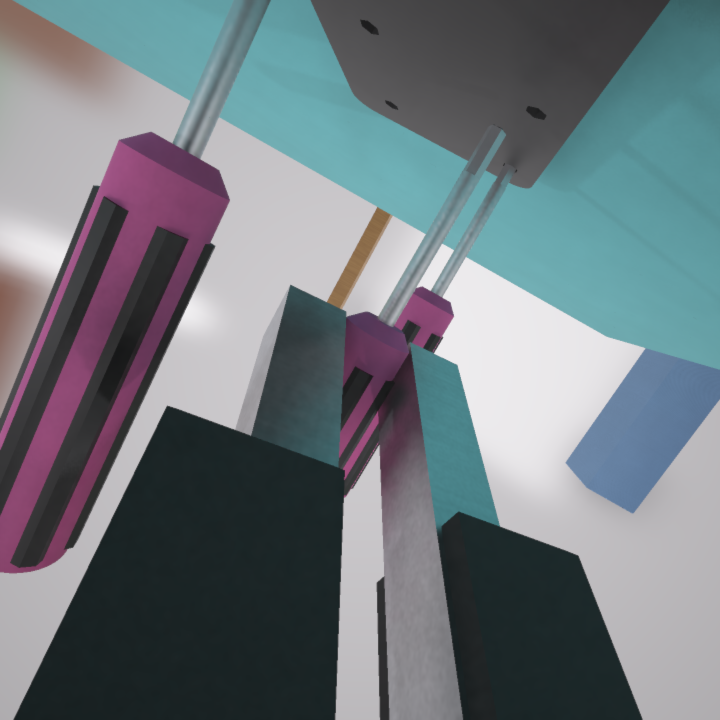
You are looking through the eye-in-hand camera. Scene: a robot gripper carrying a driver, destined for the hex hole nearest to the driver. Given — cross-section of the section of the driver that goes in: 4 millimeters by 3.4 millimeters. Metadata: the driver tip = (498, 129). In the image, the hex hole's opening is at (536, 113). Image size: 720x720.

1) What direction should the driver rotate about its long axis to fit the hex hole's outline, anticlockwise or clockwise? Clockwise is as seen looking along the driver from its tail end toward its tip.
anticlockwise
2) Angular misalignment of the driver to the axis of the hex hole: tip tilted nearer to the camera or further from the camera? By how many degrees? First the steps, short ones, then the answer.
Tip at (498, 129)
50 mm back along its center line: (371, 345)
If it were straight, that would be at (374, 346)
The difference has a component of 0.3 px nearer to the camera
At about 0.73 px/mm, that's 0.3 / 0.73 = 0.4 mm
Its tail end leans asin(0.4 / 50) = 0° that way
So: 0°
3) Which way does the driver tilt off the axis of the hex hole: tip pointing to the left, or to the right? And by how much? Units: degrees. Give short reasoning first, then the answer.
Tip at (498, 129)
50 mm back along its center line: (371, 345)
If it were straight, that would be at (374, 346)
The difference has a component of 3.0 px to the left
At about 4.57 px/mm, that's 3.0 / 4.57 = 0.7 mm
Its tail end leans asin(0.7 / 50) = 1° that way, so its tip points to the right
So: right, 1°
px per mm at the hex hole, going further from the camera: 2.2
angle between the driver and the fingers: 69°
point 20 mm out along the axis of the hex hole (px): (481, 206)
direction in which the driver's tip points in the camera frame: [0.50, -0.85, -0.19]
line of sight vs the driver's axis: 71°
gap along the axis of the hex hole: 5.9 mm
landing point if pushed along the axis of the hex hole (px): (514, 100)
